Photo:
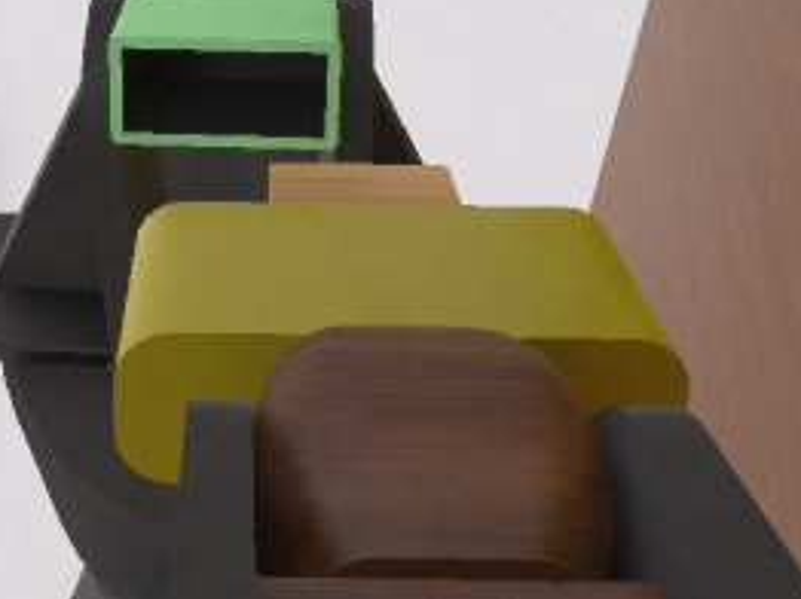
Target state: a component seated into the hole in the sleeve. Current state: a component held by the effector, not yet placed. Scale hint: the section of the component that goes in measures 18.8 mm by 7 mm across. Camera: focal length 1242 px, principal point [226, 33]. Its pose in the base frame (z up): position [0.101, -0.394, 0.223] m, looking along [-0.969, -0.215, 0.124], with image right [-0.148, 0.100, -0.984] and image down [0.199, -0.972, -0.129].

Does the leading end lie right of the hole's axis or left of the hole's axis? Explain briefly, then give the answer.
Leading end at [356, 192], hole at [224, 93]
Gap along the axis ≈ 0.5 mm
Pushed straight in, it lands at [356, 190]
Its miss has a component of 132.9 px right
Scale that way ≈ 9.48 px/mm
Offset = 132.9 / 9.48 = 14.0 mm
Answer: right
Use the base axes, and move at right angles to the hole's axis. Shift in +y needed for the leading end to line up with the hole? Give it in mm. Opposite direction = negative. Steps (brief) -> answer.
Move right ≈ -14.0 mm, along [-0.10, 0.11, -0.99]
Move away from the camera ≈ -11.0 mm, along [-0.14, -0.99, -0.09]
y: -14.0 × 0.11 + -11.0 × -0.99 = 9.4 mm
Answer: 9.4
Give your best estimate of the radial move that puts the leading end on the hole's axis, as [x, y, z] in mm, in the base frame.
[2.8, 9.4, 14.9]
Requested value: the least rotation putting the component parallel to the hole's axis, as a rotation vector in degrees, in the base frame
[0, -2, 0]
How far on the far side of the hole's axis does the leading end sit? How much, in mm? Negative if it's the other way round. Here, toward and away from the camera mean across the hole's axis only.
11.0
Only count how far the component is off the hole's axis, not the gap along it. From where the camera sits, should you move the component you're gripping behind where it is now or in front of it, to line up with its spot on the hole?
In front
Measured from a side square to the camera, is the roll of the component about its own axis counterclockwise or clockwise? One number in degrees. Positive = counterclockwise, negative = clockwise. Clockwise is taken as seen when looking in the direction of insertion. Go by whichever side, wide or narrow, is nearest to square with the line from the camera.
-12
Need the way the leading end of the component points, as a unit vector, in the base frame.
[-0.98, 0.12, 0.15]
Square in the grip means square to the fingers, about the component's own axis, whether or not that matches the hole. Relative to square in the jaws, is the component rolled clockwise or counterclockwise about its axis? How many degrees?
0°
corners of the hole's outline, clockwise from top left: [121, 47], [328, 53], [325, 138], [122, 132]
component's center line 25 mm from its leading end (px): [381, 321]
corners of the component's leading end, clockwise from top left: [273, 162], [442, 165], [438, 221], [272, 219]
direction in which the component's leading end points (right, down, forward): [0.01, -0.33, 0.94]
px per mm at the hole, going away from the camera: 8.9
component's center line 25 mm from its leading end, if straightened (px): [370, 321]
